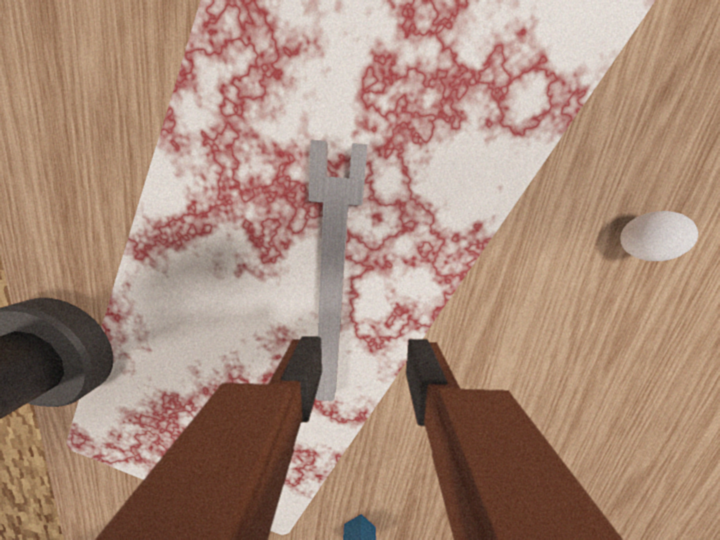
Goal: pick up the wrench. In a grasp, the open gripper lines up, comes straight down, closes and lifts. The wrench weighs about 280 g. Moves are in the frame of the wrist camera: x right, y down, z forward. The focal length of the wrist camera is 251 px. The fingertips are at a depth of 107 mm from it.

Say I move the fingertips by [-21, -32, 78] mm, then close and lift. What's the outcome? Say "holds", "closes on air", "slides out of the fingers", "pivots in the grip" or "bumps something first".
holds

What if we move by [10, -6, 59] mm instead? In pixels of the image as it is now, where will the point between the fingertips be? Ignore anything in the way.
[377, 316]

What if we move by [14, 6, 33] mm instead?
[388, 346]

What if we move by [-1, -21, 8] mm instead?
[362, 303]

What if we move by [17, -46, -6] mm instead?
[405, 247]
